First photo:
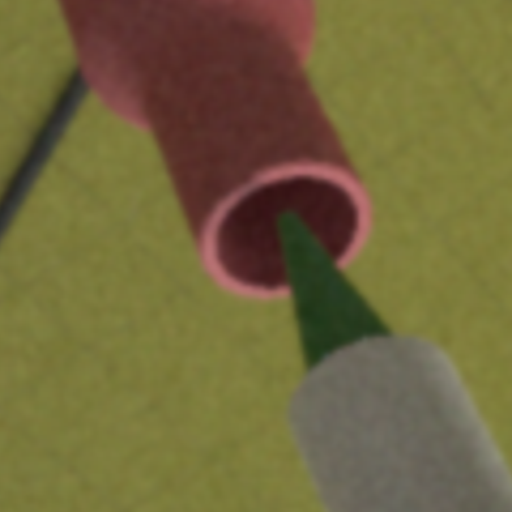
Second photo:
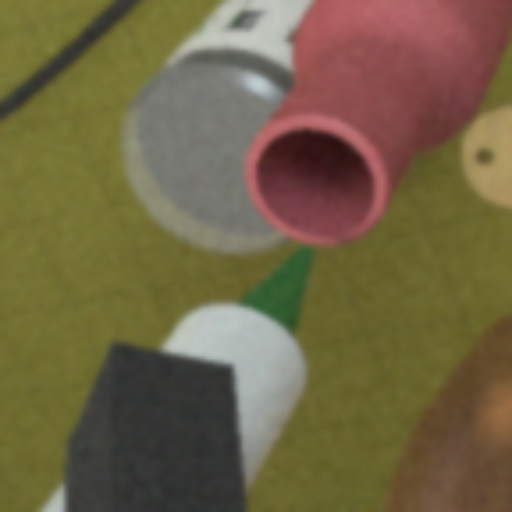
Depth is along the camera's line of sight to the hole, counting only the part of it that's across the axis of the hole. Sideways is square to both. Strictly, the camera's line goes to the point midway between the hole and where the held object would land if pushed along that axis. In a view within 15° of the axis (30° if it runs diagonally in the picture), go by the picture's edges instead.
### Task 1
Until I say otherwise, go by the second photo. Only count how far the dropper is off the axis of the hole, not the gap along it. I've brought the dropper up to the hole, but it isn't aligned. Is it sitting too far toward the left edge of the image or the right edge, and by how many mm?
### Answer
The right edge, 3.6 mm

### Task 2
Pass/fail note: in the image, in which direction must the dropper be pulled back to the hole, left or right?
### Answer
Left

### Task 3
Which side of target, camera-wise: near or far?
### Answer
Far.

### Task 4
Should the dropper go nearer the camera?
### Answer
Yes

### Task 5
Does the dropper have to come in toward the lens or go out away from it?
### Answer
in
